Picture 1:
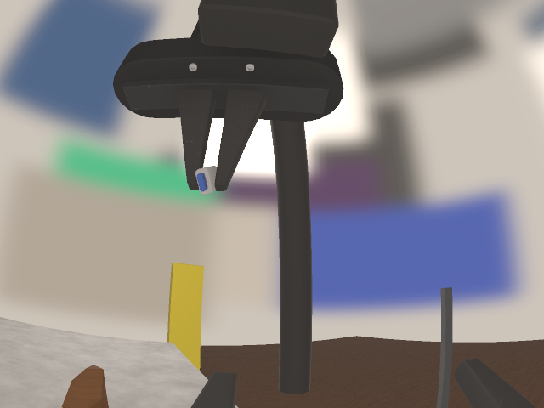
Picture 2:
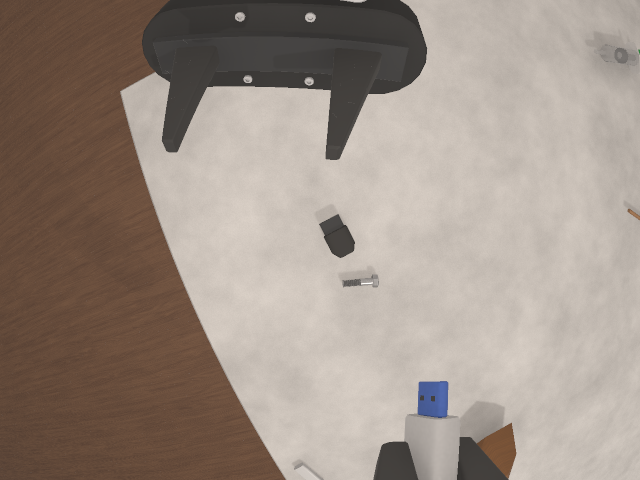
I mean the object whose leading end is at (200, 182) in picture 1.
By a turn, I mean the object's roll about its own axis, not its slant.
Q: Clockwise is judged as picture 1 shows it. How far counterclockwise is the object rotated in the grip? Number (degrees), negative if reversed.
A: 16
